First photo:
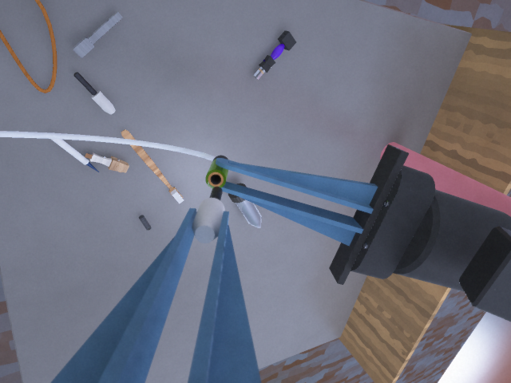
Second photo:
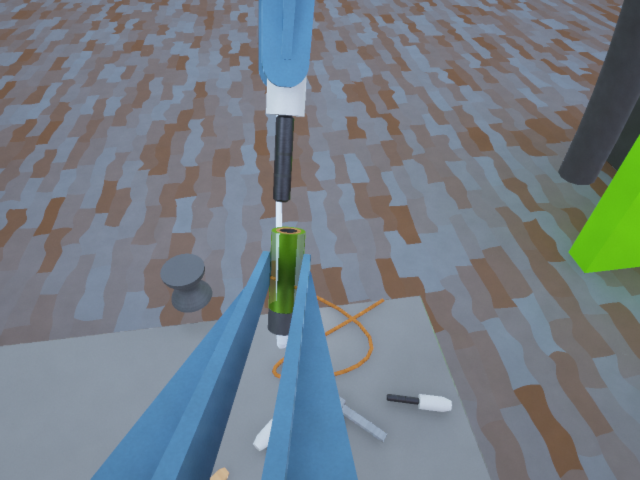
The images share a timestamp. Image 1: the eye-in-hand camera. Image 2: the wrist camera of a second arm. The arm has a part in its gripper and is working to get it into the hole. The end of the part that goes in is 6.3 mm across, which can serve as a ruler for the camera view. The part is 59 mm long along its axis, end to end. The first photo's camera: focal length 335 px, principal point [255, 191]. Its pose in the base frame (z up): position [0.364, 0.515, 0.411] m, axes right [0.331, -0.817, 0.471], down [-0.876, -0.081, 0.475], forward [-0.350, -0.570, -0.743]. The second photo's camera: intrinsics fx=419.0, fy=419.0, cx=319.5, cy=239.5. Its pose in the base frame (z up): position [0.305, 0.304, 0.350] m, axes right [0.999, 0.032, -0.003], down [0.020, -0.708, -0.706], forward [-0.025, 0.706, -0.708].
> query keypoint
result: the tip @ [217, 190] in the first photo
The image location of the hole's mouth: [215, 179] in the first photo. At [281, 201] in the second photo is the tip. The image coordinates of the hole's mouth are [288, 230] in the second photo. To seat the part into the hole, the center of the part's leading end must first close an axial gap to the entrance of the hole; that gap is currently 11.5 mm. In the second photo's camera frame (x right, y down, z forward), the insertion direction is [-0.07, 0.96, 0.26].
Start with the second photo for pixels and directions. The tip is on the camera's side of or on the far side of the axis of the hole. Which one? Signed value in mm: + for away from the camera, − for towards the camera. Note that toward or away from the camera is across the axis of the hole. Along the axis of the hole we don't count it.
-2.7

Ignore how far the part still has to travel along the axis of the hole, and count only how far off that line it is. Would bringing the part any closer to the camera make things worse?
Yes

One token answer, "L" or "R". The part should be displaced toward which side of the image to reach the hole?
R

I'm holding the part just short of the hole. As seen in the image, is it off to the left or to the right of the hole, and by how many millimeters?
To the left, 3.1 mm

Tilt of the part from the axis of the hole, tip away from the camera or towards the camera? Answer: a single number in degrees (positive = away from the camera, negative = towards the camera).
0
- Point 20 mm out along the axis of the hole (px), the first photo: [212, 189]
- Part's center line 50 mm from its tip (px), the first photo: [207, 226]
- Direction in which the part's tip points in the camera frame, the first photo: [-0.02, -0.32, 0.95]
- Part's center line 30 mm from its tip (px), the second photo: [285, 115]
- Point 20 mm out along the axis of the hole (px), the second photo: [291, 177]
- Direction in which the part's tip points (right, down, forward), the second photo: [-0.07, 0.96, 0.26]
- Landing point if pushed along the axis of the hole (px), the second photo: [280, 232]
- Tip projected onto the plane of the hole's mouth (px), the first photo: [219, 185]

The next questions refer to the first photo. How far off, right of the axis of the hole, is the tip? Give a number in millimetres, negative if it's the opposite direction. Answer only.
3.0
